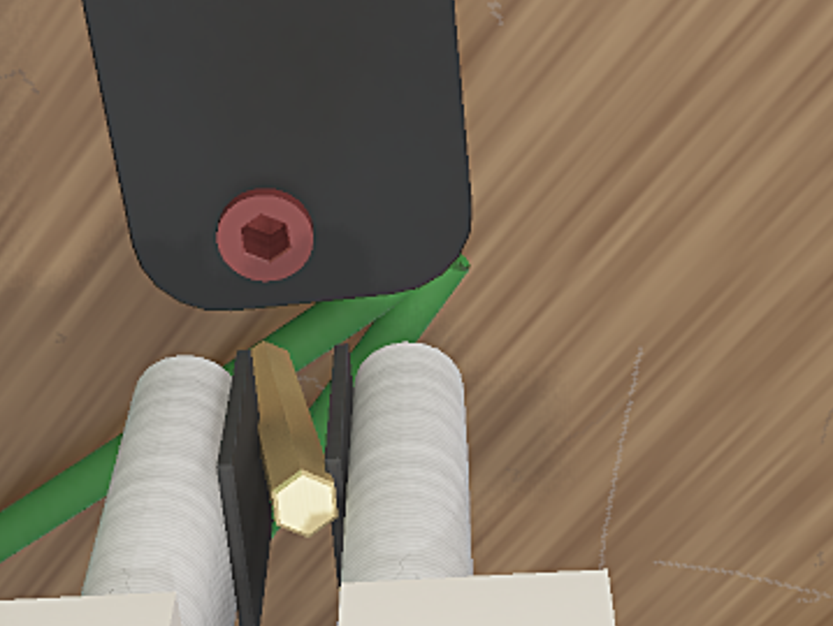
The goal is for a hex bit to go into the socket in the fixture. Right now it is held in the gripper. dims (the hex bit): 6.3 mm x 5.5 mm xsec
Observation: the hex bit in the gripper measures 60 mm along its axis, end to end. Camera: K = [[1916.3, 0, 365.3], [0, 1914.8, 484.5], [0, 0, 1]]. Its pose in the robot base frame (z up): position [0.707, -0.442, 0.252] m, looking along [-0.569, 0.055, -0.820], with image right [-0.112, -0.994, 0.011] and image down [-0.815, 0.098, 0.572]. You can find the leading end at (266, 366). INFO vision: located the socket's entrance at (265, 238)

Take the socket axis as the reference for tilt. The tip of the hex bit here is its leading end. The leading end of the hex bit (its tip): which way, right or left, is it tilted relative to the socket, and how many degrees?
Left, 4°
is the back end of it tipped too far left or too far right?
right
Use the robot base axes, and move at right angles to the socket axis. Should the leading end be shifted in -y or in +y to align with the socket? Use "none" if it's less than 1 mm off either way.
none
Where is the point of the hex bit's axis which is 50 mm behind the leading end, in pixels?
(297, 476)
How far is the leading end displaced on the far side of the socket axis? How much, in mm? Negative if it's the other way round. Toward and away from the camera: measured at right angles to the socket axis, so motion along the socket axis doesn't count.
2.2
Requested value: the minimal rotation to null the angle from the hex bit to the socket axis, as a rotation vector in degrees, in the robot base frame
[-8, -19, 0]
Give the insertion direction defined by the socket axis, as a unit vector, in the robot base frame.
[0.00, 0.00, -1.00]
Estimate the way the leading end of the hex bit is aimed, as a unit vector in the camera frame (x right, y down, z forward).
[-0.11, -0.26, 0.96]
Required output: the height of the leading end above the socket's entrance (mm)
27.8 mm
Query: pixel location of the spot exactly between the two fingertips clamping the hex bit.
(303, 434)
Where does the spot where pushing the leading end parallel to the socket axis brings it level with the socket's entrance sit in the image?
(272, 254)
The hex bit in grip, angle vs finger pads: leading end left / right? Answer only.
left
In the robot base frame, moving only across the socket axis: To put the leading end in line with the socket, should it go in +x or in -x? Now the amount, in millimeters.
+x, 2.3 mm
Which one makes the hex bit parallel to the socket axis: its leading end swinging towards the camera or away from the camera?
towards
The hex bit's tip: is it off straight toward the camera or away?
Away, by 20°.
